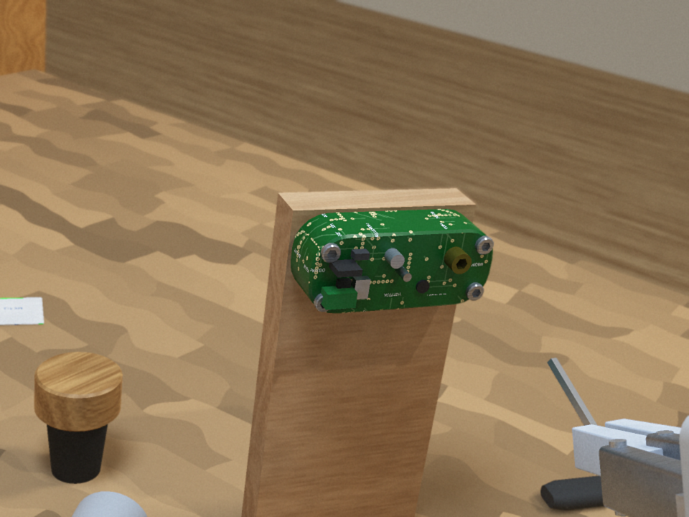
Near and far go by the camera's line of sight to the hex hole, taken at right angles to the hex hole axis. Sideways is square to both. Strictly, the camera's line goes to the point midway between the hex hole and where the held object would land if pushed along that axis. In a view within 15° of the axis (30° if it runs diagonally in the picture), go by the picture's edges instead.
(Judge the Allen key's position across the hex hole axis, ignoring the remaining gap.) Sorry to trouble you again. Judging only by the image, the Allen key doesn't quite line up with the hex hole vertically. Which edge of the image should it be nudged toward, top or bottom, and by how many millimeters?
Top, 2.8 mm
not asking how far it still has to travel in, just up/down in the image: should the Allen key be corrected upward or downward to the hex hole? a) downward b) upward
b
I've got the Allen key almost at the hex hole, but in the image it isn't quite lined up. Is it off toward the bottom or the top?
bottom
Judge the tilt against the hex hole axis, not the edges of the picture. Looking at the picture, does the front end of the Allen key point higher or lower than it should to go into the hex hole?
higher
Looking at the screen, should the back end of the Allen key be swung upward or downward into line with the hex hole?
upward
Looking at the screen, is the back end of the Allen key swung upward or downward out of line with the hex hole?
downward
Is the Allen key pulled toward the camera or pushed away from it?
pushed
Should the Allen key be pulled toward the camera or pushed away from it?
pulled
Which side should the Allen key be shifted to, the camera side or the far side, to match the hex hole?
The camera side, 32.1 mm.
